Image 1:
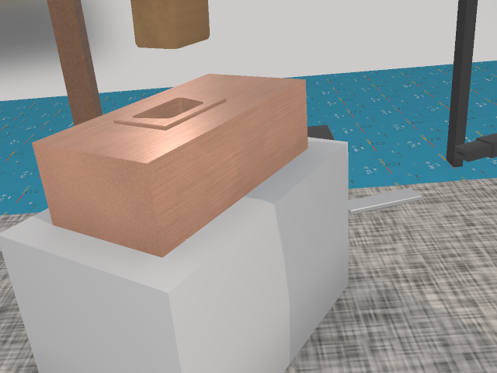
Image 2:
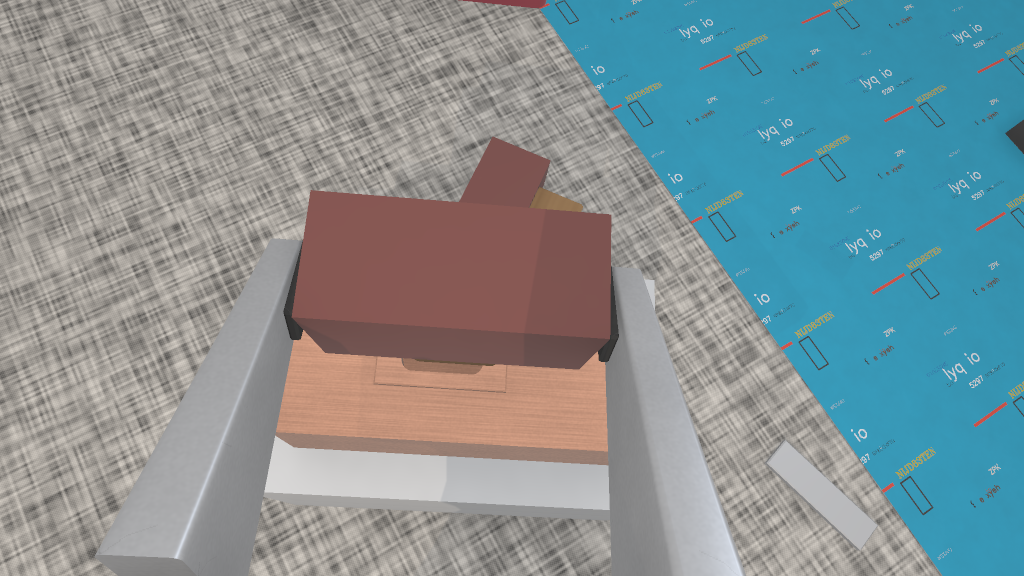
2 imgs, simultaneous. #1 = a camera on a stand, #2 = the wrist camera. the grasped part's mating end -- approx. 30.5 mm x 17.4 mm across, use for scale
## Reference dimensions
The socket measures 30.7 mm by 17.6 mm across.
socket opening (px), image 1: [171, 108]
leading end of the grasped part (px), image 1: [176, 41]
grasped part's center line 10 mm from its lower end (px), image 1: [174, 15]
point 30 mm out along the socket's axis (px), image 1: [161, 33]
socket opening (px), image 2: [443, 344]
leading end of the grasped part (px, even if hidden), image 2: [457, 332]
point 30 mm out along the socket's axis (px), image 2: [443, 313]
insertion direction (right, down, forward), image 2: [-0.09, 0.34, 0.93]
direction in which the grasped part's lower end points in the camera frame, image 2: [-0.08, 0.28, 0.96]
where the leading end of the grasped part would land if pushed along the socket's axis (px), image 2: [455, 357]
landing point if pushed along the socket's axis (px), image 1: [185, 106]
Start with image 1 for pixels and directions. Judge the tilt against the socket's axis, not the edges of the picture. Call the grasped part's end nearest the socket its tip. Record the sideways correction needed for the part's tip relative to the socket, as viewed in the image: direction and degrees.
Right, 3°
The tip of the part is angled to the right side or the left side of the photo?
It is angled to the left side.
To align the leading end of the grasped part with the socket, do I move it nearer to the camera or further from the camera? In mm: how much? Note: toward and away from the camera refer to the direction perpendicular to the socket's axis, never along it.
0.5 mm nearer
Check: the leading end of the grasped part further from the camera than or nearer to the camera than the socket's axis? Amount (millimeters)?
0.5 mm further
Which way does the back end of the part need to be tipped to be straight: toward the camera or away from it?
The back end needs to be tipped away from the camera.
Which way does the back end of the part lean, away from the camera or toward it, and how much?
Toward the camera, 3 degrees.
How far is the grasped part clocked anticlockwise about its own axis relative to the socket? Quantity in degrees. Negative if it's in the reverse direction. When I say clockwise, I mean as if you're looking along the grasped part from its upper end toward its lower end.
0
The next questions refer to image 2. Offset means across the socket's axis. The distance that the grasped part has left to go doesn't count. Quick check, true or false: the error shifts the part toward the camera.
True
